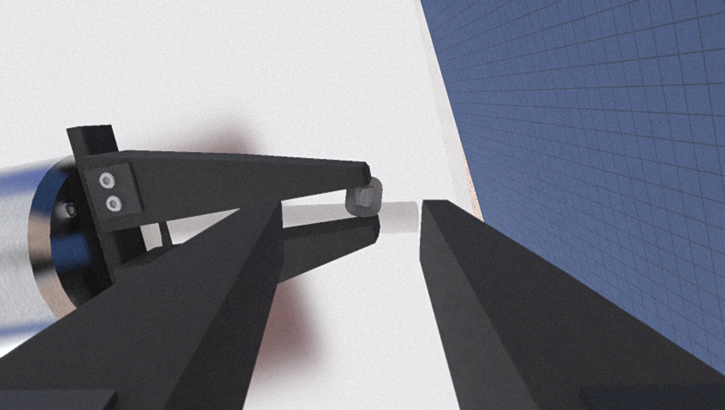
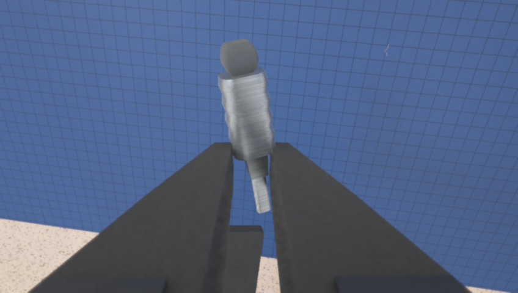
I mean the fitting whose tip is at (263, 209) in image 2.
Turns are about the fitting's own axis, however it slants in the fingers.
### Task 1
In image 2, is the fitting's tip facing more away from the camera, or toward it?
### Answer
Away
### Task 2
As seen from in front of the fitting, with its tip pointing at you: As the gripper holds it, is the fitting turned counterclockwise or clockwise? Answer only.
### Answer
Clockwise
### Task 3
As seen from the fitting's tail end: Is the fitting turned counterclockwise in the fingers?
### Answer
Yes
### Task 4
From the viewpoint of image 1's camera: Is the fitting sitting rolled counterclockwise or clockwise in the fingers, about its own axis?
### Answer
Clockwise
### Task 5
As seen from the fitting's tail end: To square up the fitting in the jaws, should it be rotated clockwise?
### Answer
Yes
